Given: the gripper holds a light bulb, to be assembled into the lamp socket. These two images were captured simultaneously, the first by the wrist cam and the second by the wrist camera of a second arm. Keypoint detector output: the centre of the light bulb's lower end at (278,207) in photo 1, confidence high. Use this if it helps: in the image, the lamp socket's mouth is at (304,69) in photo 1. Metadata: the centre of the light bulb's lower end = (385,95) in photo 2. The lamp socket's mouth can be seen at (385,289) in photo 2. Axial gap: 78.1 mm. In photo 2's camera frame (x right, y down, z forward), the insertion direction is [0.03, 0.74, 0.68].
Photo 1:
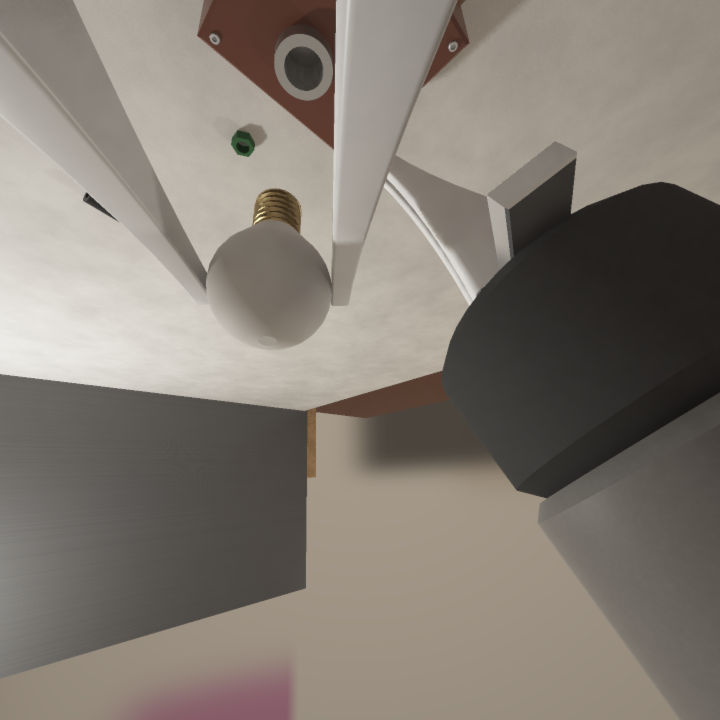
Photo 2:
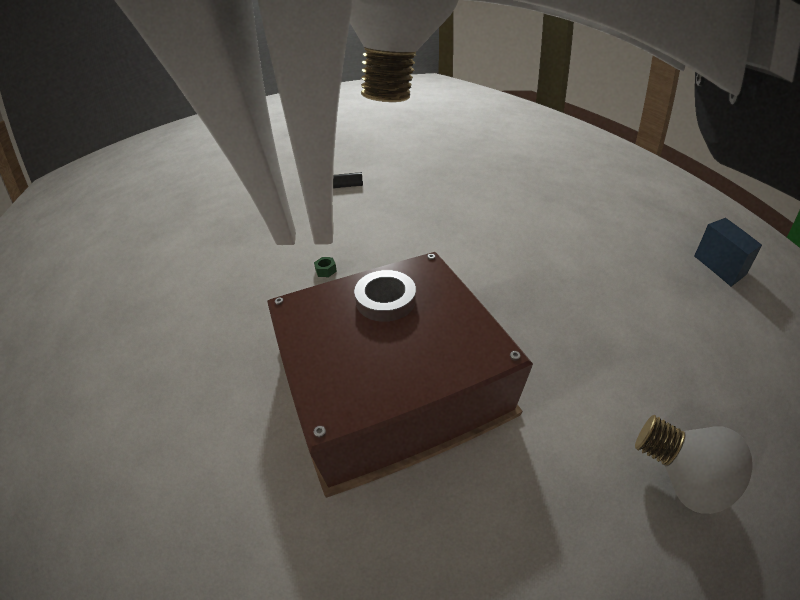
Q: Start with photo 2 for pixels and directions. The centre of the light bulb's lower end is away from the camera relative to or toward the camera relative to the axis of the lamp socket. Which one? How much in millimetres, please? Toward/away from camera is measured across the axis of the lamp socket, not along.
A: away, 8 mm

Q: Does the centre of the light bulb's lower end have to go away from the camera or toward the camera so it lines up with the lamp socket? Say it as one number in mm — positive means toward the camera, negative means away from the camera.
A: 8

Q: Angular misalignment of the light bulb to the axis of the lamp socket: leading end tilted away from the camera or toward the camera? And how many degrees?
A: away, 4°

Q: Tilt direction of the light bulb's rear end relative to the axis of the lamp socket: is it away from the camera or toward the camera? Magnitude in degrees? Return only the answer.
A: toward, 4°

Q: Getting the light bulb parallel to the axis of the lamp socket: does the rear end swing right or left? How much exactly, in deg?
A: left, 7°

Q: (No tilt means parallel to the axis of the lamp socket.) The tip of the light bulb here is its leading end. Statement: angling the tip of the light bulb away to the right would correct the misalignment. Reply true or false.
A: true
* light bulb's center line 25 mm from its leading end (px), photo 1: (274,257)
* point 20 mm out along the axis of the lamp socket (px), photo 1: (303,100)
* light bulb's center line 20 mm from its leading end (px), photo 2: (391,38)
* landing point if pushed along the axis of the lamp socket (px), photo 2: (393,277)
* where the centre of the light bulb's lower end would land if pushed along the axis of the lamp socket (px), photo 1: (285,69)
